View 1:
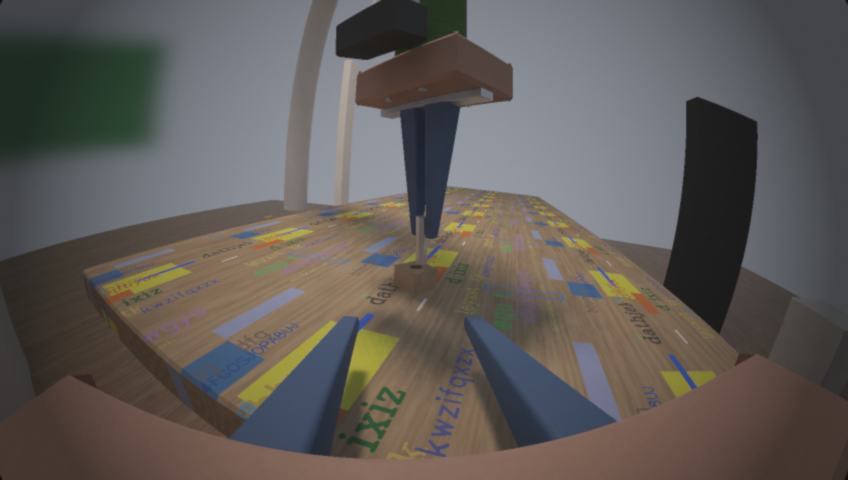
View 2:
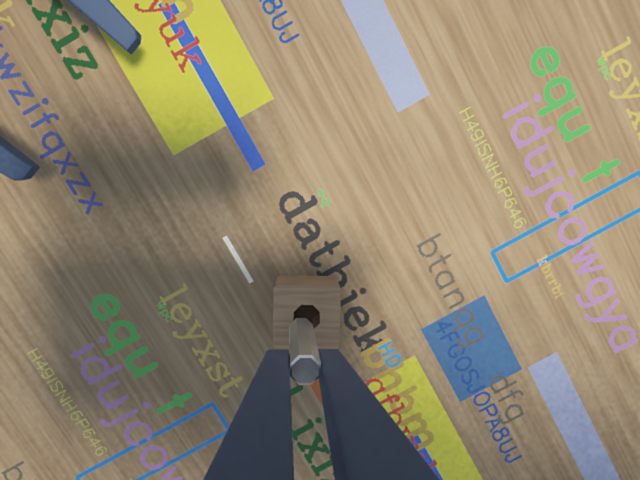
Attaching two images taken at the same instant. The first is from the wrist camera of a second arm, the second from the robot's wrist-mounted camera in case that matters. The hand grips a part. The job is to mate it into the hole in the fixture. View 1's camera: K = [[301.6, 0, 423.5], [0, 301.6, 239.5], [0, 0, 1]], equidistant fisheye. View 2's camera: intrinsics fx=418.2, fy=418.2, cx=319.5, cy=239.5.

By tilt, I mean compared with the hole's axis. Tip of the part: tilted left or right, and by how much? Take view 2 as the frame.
Left by 3°
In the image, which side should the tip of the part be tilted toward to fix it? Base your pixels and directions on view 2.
Right
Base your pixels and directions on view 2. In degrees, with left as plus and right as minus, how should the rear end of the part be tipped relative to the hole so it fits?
+3°
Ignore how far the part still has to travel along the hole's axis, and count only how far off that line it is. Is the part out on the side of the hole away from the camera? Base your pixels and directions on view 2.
Yes
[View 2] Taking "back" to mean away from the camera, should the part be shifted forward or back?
forward
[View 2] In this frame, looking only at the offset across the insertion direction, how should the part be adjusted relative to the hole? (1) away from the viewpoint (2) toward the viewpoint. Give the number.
2
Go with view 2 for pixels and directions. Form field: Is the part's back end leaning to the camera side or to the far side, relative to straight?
The back end leans 2° to the camera side.
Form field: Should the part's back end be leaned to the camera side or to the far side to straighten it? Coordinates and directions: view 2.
The back end should be leaned 2° to the far side.
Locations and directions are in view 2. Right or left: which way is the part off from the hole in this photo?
It's off to the left.
